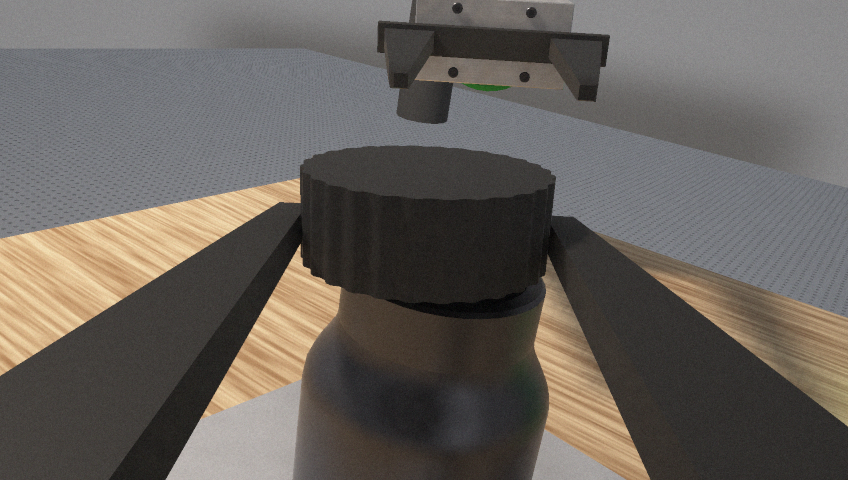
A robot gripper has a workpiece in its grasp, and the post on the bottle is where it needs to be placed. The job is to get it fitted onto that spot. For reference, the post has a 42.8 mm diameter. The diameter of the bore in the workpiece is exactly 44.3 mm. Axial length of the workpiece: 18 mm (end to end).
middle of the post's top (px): [446, 266]
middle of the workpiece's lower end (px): [423, 256]
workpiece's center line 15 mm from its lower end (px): [427, 184]
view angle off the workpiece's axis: 71°
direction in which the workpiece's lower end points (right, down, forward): [-0.05, 0.95, 0.30]
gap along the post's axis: 3 mm
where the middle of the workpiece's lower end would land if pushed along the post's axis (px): [421, 269]
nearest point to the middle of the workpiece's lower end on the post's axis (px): [448, 253]

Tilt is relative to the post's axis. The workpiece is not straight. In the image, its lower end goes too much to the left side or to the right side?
right

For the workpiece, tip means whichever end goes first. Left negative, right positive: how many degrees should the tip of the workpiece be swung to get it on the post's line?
-6°

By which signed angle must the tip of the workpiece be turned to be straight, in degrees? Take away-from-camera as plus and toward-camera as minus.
+3°

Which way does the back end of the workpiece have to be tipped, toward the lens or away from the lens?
Toward the lens

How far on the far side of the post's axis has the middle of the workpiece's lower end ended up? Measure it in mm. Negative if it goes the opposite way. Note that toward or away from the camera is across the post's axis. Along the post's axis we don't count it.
-4
